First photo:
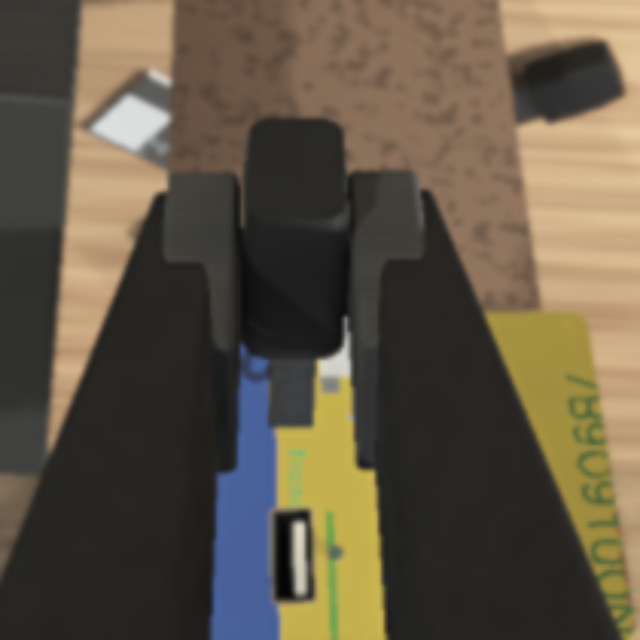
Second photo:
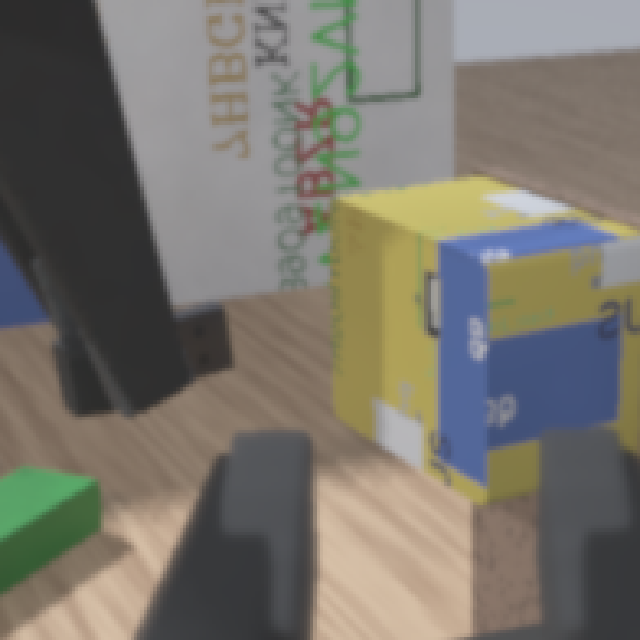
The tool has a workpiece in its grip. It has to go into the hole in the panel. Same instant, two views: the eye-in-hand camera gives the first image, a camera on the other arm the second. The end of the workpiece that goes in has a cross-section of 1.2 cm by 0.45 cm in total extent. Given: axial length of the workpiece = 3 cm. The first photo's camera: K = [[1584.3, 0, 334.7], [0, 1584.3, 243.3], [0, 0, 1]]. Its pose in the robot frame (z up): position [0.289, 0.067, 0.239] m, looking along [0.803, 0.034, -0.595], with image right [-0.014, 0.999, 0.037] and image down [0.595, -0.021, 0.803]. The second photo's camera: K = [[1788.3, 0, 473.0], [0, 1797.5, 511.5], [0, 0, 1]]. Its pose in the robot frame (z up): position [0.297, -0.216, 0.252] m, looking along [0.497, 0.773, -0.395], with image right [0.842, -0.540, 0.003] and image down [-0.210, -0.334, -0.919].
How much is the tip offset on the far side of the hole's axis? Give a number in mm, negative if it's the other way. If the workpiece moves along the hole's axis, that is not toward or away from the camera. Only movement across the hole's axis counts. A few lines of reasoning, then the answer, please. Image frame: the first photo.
The first photo: tip at (290, 381), hole at (292, 554)
The second photo: tip at (225, 333), hole at (432, 305)
Let g be the gap along the axis, d the offset away from the first photo's camera, and s the offset to the right in the first photo
s ≈ 0.1 mm
In the first photo it looks 17.3 mm out along the axis: 0.43 g + 0.9 d = 17.3
In the second photo it looks 37.7 mm out along the axis: 0.87 g + 0.17 d + 0.47 s = 37.7
Solving: g = 43.6 mm, d = -1.6 mm
So: -1.6
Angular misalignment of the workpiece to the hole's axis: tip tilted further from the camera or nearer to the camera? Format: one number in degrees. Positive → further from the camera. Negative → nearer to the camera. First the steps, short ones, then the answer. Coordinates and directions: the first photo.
If it were straight, the workpiece would be seen about 32° from end-on
It's seen about 38° from end-on
Its back end leans 38 - 32 = 6° further from the camera, so its tip points nearer to the camera
So: -6
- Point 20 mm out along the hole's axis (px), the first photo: (291, 478)
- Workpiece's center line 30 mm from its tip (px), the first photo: (296, 171)
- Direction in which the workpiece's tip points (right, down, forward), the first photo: [-0.04, 0.68, 0.73]
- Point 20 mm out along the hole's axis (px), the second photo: (341, 321)
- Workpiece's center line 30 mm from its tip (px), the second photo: (67, 379)
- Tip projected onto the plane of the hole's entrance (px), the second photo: (432, 297)
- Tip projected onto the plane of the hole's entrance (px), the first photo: (293, 566)
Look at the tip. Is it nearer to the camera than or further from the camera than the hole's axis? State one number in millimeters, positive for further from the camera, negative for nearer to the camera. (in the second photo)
-0.4
